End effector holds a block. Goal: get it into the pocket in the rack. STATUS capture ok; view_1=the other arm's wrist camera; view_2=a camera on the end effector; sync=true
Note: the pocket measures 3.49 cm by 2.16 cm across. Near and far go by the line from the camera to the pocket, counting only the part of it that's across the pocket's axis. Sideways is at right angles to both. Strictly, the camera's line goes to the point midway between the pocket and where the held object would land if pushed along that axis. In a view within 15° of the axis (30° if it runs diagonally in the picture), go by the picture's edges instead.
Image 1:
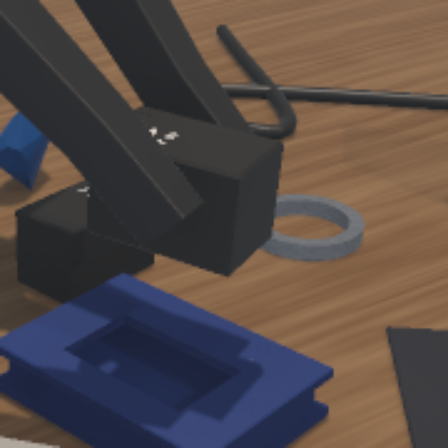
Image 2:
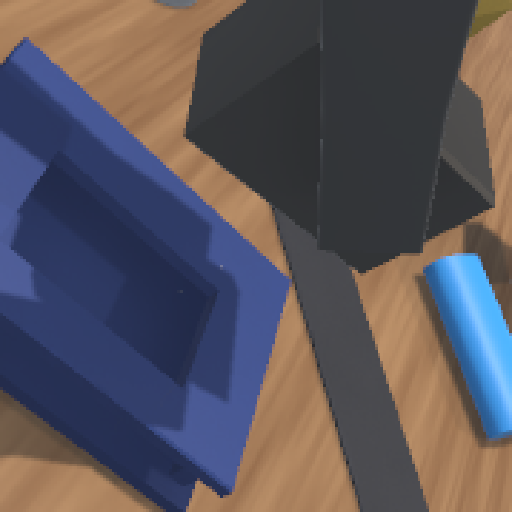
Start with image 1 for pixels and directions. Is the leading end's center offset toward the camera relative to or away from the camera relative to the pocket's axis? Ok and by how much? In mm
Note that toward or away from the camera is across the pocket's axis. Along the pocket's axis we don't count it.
away, 3.0 mm

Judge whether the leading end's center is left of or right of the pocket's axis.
right

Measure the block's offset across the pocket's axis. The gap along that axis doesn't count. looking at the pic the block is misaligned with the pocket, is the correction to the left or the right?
to the left

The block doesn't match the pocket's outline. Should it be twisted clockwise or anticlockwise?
clockwise

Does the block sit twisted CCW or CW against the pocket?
It sits twisted 12° CCW.

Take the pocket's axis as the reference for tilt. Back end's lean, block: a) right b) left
a
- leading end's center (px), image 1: (178, 236)
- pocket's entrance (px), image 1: (150, 359)
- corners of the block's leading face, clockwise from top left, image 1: (91, 232), (135, 199), (266, 239), (227, 277)
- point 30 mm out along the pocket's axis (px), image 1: (155, 243)
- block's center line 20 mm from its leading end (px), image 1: (185, 151)
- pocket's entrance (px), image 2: (120, 267)
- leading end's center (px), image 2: (279, 158)
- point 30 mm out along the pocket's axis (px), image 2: (259, 172)
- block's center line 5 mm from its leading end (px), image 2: (306, 141)
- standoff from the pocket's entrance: 30.4 mm
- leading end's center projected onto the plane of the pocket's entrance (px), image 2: (140, 252)
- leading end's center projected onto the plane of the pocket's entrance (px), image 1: (172, 353)
